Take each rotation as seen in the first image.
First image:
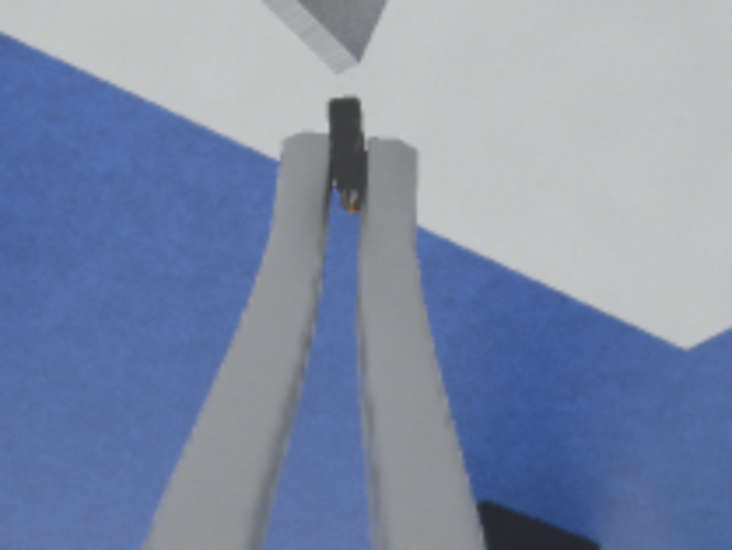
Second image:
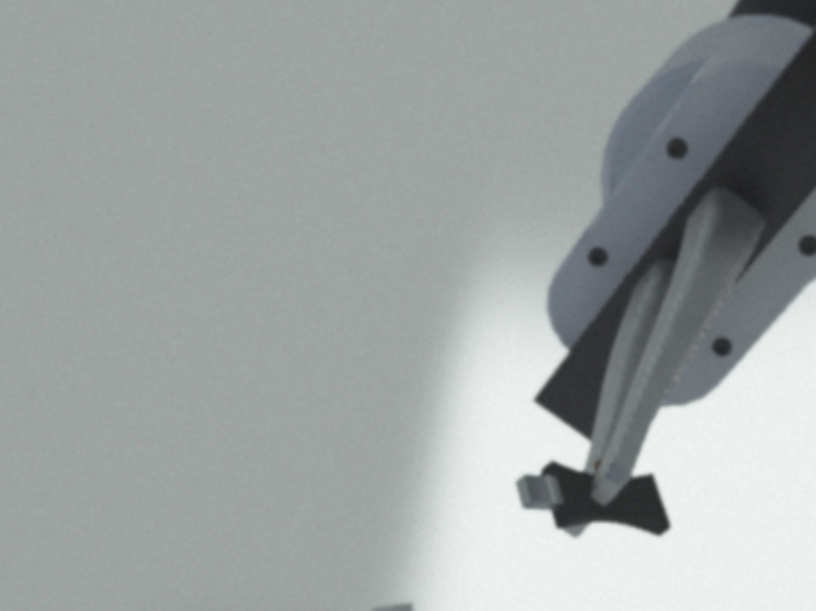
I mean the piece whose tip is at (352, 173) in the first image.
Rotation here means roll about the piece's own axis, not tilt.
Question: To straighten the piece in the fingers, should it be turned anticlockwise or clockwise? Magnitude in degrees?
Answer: clockwise, 10°
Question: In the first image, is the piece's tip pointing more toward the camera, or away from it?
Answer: away
